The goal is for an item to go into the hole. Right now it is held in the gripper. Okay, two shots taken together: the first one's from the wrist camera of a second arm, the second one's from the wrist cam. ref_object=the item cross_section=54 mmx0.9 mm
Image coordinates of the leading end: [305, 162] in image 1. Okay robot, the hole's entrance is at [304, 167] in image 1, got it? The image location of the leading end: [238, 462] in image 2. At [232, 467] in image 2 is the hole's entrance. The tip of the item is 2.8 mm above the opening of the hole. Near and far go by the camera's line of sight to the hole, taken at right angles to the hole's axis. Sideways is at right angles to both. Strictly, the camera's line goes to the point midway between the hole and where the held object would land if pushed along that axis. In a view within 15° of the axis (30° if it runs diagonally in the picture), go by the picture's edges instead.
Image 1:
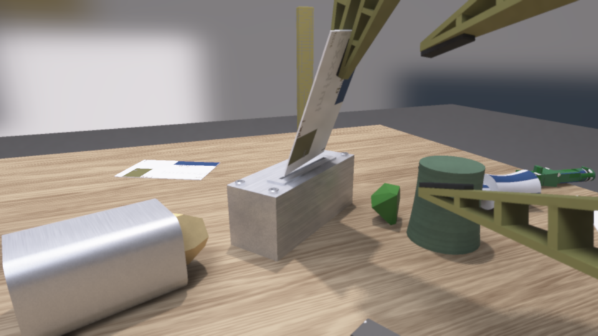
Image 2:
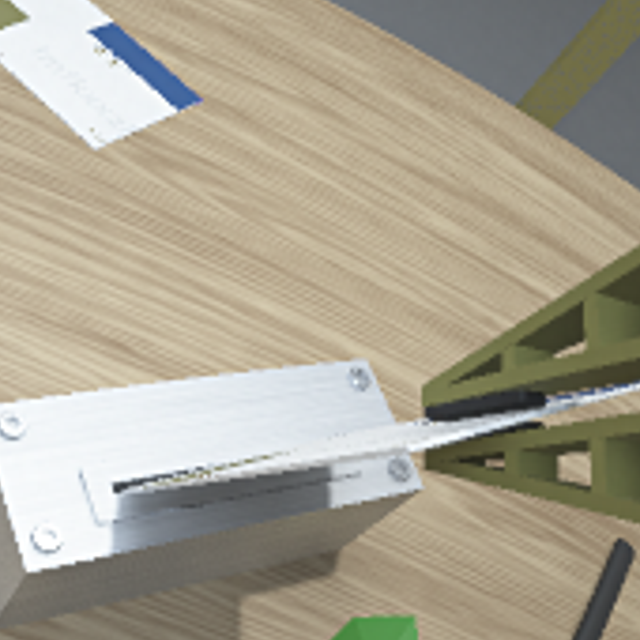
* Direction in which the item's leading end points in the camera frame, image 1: [-0.29, 0.82, 0.49]

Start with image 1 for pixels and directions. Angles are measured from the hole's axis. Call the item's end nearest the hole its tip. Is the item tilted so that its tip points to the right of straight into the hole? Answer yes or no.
no

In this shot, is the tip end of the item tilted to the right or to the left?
It's tilted to the left.
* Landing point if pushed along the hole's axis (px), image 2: [232, 468]
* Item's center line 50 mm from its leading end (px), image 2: [389, 436]

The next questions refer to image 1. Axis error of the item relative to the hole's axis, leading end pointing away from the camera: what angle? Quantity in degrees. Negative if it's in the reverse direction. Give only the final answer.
13

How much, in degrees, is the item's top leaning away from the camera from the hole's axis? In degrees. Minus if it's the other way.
-13
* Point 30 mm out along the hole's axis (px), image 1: [304, 121]

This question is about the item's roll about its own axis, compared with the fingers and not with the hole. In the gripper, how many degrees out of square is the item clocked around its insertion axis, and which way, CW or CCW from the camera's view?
16° CCW

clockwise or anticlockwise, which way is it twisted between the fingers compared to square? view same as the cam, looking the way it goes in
anticlockwise
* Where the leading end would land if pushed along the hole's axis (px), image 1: [305, 167]

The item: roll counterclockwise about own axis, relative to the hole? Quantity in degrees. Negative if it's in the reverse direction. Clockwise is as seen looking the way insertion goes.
4

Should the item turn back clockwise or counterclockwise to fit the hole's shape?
clockwise
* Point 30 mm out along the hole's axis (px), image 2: [298, 397]
